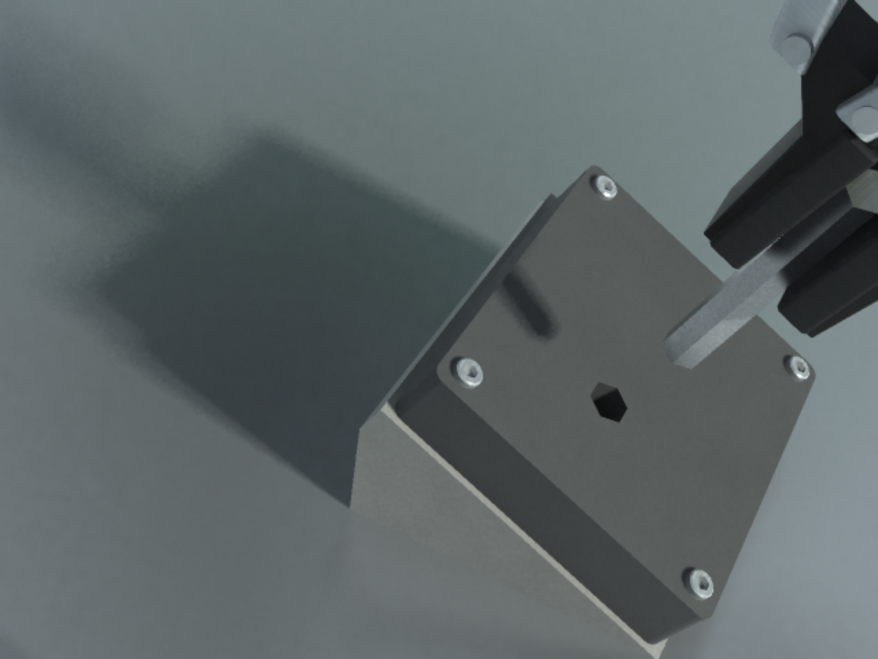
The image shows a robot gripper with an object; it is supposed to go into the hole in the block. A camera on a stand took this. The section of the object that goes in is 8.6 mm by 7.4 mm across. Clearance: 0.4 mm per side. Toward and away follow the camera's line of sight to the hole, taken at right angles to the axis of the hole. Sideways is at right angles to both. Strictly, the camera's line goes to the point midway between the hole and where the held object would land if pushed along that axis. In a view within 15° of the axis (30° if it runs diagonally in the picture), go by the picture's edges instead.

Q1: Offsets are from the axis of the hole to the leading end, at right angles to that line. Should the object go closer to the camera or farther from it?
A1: Farther
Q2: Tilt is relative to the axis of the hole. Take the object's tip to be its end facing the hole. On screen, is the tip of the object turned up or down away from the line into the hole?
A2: down
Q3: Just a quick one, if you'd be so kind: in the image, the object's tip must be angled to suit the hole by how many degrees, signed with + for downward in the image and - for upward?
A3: -4°
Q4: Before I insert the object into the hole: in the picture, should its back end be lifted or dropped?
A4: Dropped
